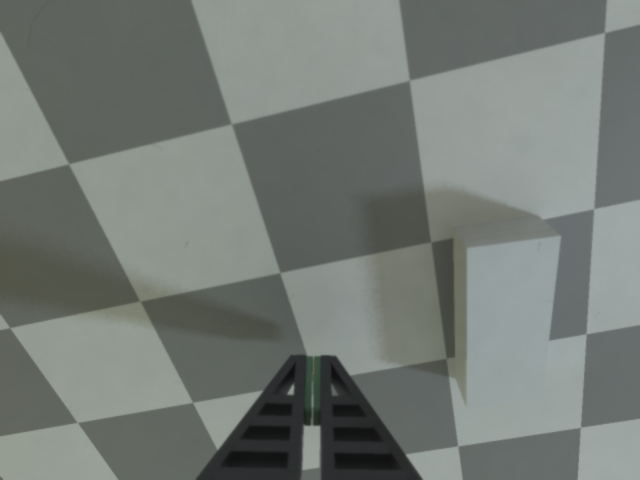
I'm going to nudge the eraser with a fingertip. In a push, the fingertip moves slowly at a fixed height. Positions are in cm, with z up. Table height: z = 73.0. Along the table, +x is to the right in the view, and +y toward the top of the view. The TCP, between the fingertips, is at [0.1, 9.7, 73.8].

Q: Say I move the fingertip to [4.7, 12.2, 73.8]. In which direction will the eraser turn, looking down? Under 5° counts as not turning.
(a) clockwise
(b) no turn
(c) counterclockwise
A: a

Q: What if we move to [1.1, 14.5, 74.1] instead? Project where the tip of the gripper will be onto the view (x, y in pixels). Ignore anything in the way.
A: [358, 218]

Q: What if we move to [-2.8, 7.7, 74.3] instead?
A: [219, 426]
